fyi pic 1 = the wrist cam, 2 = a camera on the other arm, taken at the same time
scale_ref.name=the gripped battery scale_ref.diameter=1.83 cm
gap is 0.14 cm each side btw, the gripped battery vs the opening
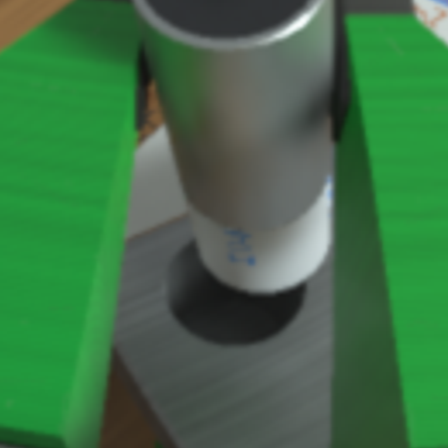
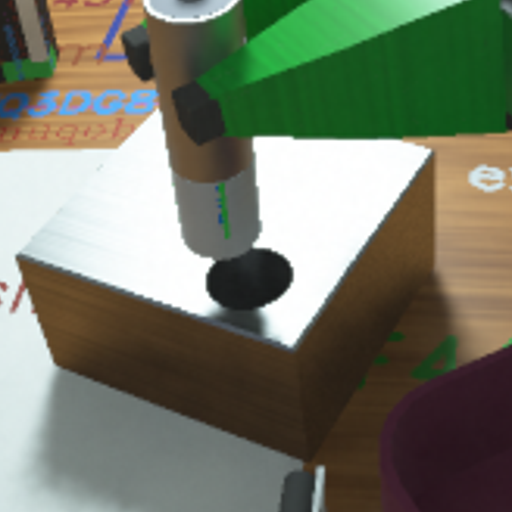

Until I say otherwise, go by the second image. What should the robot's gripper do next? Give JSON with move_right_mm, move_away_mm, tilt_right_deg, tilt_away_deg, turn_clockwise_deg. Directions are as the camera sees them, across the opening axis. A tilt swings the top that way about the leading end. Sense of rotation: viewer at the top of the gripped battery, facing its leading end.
{"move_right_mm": 4.4, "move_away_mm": -2.0, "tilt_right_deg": -2, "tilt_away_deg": 6, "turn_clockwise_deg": 0}
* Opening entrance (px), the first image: [235, 286]
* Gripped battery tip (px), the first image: [263, 236]
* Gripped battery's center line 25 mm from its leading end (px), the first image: [254, 163]
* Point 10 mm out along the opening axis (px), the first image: [237, 265]
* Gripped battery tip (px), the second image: [221, 230]
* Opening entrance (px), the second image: [249, 277]
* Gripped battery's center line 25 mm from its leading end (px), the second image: [210, 149]
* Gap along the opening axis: 14.0 mm
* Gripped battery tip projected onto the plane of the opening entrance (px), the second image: [229, 275]
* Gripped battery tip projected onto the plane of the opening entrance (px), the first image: [258, 267]
